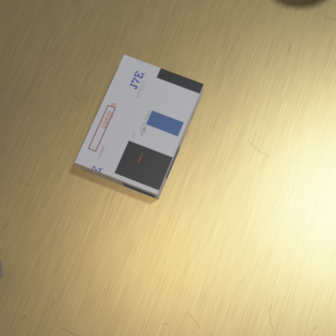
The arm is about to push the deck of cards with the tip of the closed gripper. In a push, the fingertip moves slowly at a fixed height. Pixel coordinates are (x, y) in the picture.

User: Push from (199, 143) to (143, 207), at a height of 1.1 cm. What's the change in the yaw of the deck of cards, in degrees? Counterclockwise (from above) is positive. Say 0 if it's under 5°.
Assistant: -11
